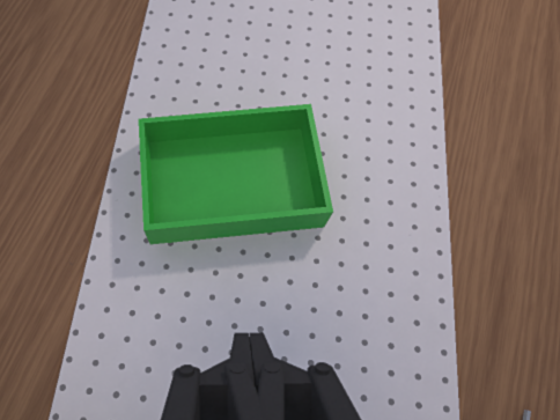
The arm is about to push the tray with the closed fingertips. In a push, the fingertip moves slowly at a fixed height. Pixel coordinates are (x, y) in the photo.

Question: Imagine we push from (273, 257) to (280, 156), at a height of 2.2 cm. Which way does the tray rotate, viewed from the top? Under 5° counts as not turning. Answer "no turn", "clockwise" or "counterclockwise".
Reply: counterclockwise
